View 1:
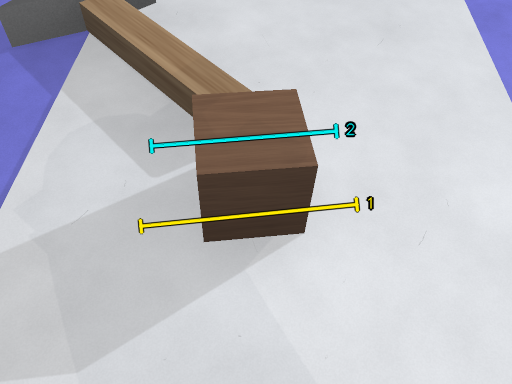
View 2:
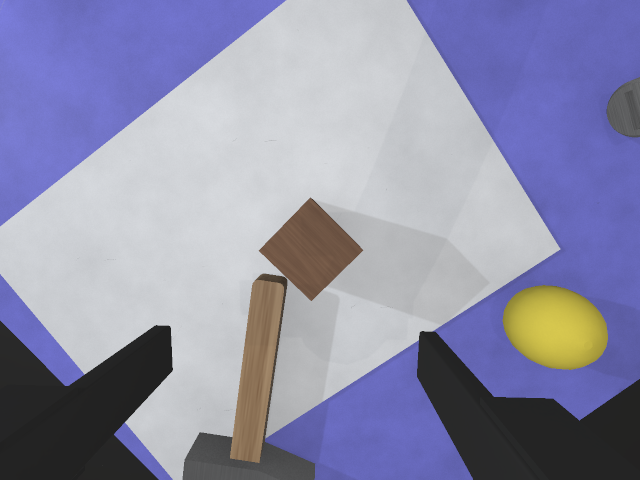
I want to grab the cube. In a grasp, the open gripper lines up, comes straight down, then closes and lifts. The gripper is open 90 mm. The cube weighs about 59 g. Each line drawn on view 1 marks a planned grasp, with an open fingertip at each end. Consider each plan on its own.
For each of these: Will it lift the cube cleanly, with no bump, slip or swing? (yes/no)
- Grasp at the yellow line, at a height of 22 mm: yes
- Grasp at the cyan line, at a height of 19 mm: yes
